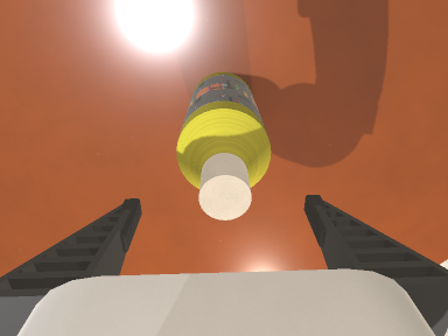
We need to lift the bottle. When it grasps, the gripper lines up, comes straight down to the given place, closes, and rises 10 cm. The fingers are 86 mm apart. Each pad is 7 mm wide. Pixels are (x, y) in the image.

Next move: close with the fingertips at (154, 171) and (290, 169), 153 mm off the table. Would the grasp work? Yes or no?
Yes
